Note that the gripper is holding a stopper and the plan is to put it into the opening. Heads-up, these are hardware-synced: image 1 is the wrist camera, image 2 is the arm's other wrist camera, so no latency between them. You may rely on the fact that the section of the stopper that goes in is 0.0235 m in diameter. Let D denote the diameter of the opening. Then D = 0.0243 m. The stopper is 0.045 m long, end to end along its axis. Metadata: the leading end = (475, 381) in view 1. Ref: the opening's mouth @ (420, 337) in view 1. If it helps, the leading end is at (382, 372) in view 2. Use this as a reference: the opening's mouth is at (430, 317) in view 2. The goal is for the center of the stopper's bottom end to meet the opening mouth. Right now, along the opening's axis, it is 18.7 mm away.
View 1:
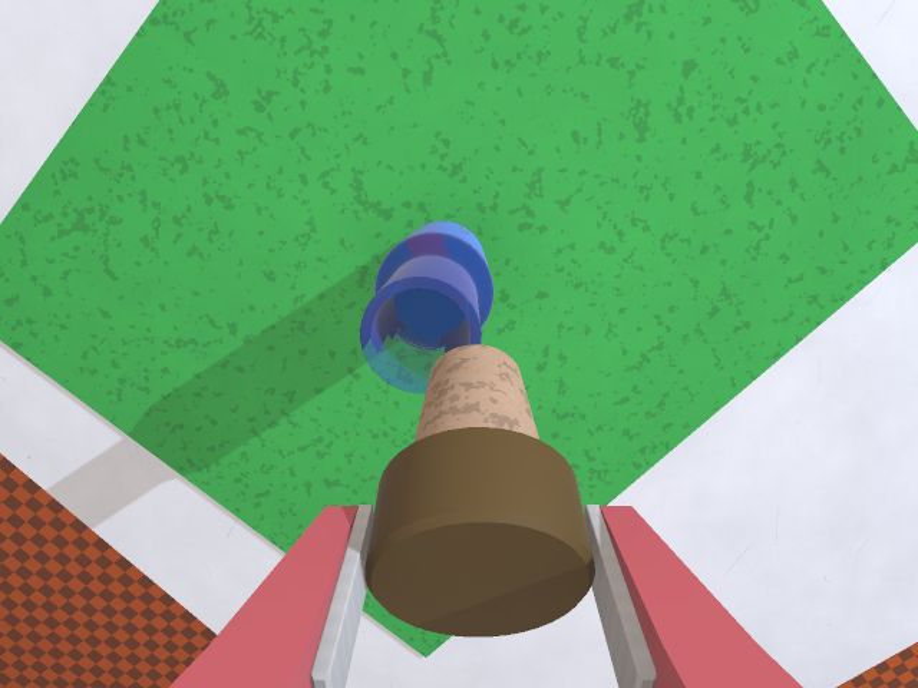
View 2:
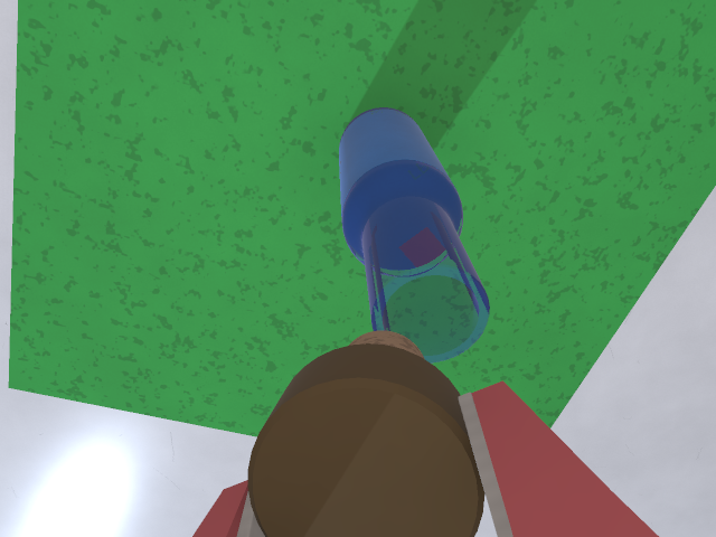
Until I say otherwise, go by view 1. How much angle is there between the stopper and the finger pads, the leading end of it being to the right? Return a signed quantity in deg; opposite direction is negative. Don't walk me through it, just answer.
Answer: 0

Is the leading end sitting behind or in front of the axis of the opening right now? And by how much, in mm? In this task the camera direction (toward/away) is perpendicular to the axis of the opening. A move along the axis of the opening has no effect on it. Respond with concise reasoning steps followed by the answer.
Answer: View 1: leading end at (475, 381), opening at (420, 337)
View 2: leading end at (382, 372), opening at (430, 317)
Let g be the gap along the axis, d the offset away from view 1's camera, and s the offset to the right in view 1
s ≈ 13.4 mm
In view 1 it looks 5.5 mm out along the axis: 0.28 g + 0.94 d - 0.18 s = 5.5
In view 2 it looks 8.8 mm out along the axis: 0.58 g - 0.81 d + 0.02 s = 8.8
Solving: g = 18.7 mm, d = 2.8 mm
=> behind, 2.8 mm

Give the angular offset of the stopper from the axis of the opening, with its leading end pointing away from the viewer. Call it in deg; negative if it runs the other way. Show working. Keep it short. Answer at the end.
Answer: If it were straight, the stopper would be seen about 20° from end-on
It's seen about 41° from end-on
Its rear end leans 41 - 20 = 21° away from the viewer, so its leading end points toward the viewer
=> -21
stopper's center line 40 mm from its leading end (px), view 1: (479, 556)
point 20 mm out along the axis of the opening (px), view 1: (412, 363)
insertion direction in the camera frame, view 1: [-0.01, -0.27, 0.96]
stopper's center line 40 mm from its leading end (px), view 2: (365, 475)
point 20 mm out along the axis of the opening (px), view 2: (446, 369)
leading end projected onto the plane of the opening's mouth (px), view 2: (376, 323)
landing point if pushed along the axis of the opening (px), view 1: (473, 354)
